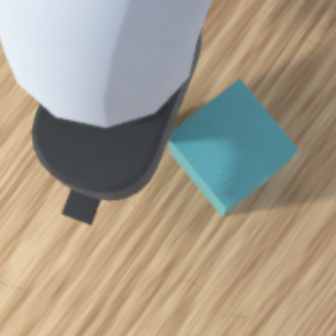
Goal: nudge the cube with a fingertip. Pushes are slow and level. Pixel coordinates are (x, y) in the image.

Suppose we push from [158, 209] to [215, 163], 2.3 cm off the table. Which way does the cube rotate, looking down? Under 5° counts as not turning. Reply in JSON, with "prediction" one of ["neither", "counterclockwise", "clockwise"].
{"prediction": "neither"}
